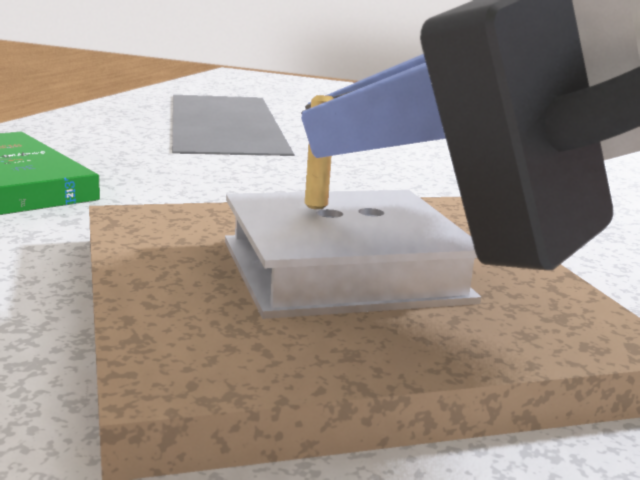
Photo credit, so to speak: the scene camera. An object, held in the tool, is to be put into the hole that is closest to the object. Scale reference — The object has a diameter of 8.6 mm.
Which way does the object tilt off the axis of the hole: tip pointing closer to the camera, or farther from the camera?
closer

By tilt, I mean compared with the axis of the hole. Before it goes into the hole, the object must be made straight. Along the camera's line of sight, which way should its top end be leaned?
Toward the camera
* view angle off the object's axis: 77.8 deg

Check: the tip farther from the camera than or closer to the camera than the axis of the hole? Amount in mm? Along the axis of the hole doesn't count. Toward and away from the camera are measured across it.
farther, 1 mm

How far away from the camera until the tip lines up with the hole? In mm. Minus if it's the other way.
-1
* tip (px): [316, 207]
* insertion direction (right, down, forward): [-0.06, 0.94, 0.34]
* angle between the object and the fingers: 69.4 deg
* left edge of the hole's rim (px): [316, 212]
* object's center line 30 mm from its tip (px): [321, 124]
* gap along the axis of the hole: 1 mm
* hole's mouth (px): [329, 213]
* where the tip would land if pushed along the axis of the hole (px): [315, 211]
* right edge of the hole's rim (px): [343, 214]
